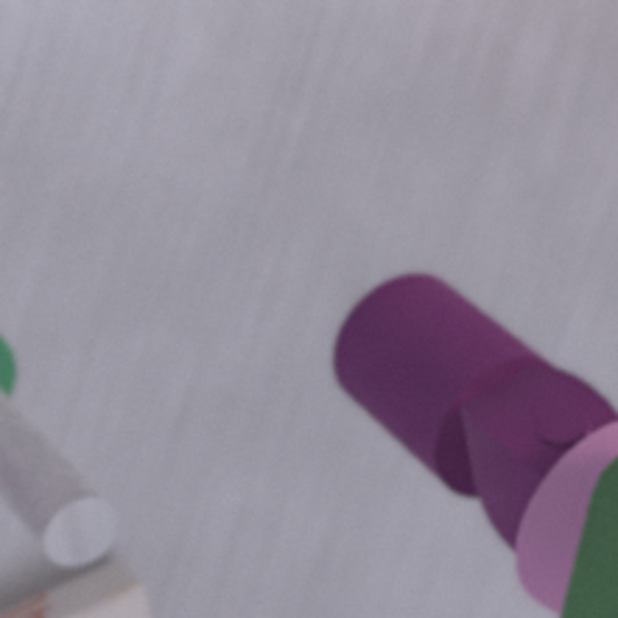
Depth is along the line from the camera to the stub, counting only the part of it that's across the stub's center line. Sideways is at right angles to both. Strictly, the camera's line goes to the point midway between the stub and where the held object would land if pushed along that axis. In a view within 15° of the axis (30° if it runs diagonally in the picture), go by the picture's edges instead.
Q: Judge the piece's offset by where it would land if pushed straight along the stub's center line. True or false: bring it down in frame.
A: True
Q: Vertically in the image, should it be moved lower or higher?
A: Lower
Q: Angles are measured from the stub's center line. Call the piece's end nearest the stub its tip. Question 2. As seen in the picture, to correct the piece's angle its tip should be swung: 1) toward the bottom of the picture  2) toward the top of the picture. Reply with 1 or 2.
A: 1
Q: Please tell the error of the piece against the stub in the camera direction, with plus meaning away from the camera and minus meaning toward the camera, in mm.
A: +1.0 mm
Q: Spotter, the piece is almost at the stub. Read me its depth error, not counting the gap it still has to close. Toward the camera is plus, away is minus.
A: -1.0 mm
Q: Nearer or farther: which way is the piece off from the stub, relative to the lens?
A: Farther
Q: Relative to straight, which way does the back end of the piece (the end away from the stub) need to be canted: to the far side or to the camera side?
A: Camera side
